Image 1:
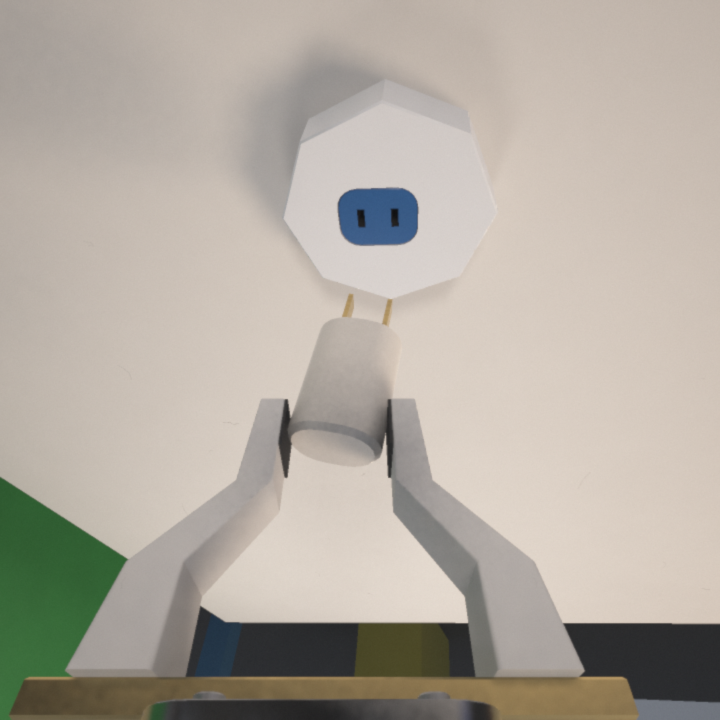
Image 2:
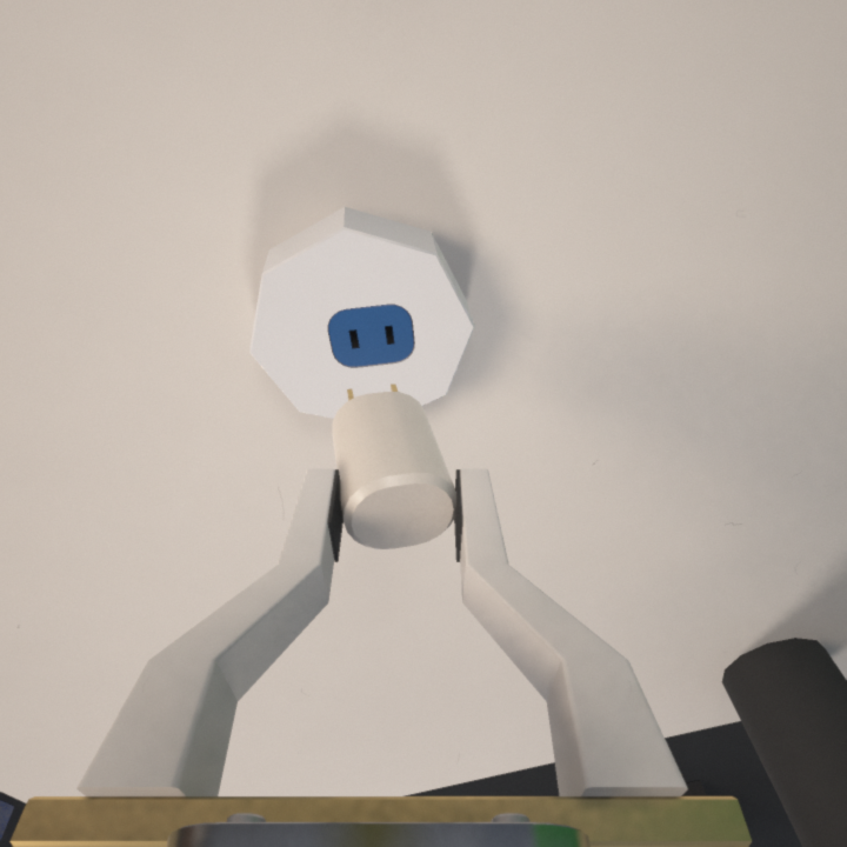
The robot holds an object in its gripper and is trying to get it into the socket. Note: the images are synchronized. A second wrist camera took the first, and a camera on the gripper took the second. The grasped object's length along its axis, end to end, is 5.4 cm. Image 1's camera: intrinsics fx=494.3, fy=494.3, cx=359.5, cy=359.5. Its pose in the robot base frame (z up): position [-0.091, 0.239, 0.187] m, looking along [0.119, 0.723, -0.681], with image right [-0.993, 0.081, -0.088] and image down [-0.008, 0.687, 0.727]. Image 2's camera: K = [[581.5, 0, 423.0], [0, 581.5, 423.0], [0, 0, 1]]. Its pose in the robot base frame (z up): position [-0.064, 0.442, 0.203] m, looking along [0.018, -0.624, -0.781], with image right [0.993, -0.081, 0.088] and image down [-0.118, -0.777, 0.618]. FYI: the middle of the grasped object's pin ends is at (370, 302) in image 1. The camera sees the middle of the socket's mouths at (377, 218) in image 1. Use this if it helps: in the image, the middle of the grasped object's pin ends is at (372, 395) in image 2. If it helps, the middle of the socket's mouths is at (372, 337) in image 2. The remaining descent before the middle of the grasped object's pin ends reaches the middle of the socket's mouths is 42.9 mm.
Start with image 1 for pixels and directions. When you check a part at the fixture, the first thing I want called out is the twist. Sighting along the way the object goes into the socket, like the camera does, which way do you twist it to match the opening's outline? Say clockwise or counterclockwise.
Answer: counterclockwise
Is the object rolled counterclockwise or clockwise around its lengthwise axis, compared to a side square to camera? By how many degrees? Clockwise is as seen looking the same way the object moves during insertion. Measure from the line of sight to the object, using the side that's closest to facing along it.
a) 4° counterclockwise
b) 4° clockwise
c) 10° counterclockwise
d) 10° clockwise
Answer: c
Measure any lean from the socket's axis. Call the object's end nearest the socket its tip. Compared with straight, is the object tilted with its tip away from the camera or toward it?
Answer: It's tilted with its tip toward the camera.
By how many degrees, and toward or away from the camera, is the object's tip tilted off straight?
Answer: 6 degrees, toward the camera.
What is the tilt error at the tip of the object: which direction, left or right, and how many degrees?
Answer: Right, 6°
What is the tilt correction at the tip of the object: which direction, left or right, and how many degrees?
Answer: Left, 6°
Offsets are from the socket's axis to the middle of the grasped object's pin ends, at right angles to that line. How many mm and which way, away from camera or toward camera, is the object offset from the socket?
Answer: 5.1 mm away from the camera.
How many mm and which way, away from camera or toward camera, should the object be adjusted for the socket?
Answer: 5.1 mm toward the camera.
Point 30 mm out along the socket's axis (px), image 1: (372, 265)
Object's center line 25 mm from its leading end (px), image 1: (355, 362)
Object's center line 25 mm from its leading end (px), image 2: (384, 442)
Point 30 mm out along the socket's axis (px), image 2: (373, 384)
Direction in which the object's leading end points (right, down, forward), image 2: [-0.20, -0.53, 0.82]
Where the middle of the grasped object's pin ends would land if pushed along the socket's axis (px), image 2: (369, 324)
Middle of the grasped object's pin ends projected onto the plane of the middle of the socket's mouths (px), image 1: (378, 230)
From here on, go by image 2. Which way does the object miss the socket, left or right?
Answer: left
